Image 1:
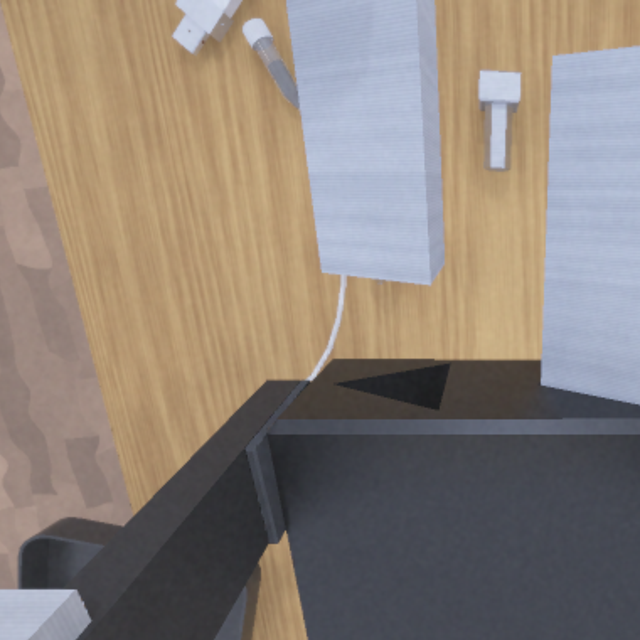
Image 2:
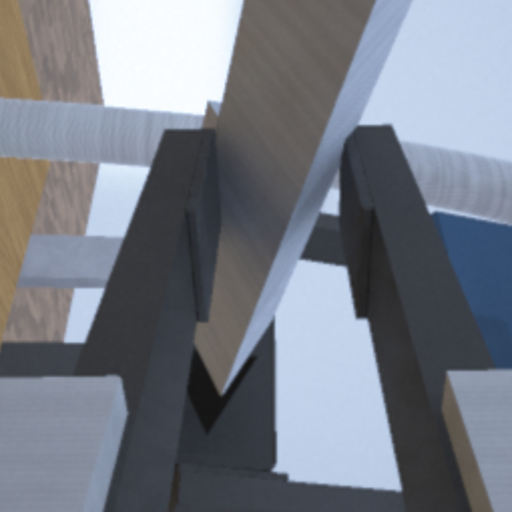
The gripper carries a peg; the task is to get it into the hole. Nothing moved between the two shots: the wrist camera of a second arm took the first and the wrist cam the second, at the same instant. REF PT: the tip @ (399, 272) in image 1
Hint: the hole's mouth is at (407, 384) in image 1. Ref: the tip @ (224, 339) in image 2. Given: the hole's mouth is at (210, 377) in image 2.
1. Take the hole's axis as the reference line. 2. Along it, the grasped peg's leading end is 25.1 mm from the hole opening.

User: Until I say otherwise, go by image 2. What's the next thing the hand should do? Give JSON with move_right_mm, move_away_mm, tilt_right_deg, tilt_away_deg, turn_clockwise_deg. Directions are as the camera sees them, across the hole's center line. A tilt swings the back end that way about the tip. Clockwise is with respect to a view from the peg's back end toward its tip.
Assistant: {"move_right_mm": 0.0, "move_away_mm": -0.1, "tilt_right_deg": 0, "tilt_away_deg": 0, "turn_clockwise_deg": 0}
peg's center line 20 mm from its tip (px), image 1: (392, 168)
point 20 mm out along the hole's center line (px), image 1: (401, 296)
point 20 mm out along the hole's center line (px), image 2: (220, 347)
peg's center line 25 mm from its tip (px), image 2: (240, 291)
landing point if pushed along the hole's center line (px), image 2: (210, 377)
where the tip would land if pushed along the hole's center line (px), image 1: (407, 384)
